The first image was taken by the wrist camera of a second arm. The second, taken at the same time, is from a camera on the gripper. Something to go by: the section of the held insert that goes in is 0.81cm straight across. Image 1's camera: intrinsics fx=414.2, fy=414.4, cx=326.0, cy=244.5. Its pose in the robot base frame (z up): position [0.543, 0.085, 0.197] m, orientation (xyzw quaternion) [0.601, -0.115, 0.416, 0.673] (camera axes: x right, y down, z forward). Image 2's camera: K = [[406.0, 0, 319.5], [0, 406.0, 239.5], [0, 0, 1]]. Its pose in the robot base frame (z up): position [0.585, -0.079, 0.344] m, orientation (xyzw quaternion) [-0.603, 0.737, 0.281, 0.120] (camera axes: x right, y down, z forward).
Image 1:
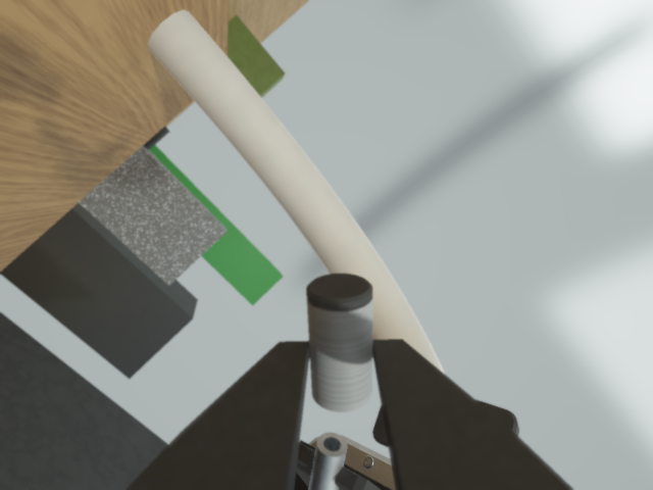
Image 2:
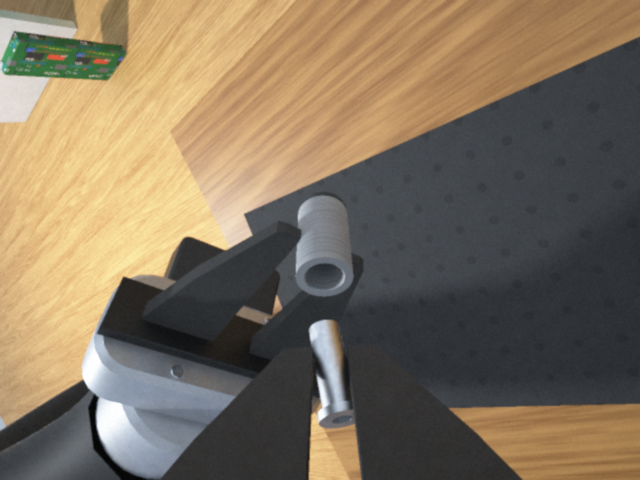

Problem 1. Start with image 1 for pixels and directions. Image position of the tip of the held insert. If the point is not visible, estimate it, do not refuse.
[332, 444]
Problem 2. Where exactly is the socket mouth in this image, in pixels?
[342, 390]
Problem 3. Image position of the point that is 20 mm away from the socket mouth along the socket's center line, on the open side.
[343, 449]
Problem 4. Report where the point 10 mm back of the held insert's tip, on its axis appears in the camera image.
[326, 472]
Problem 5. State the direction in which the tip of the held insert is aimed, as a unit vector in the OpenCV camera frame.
[0.15, -0.93, -0.33]
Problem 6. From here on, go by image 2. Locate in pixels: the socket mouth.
[324, 277]
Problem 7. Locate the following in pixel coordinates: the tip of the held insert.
[324, 328]
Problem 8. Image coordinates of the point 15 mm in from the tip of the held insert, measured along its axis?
[334, 382]
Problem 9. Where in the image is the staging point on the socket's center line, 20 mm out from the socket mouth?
[326, 338]
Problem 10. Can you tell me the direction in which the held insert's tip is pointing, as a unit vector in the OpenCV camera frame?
[-0.17, -0.72, 0.67]
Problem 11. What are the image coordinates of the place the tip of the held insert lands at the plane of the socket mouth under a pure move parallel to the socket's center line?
[323, 291]
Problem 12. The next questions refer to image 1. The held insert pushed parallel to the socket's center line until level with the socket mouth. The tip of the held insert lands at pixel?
[330, 404]
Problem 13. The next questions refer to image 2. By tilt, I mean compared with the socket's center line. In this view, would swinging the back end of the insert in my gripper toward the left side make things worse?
No
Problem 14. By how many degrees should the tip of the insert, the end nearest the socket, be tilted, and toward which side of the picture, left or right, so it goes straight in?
9° to the right
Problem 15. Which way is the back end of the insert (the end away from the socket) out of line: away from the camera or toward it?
Away from the camera
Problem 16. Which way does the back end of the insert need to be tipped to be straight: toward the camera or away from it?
The back end needs to be tipped toward the camera.
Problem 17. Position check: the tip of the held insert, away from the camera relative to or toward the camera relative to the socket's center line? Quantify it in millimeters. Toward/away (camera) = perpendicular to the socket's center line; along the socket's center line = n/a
6.1 mm away
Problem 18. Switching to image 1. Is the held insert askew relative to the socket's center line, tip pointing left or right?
right
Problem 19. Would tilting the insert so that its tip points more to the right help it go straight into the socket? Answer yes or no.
no
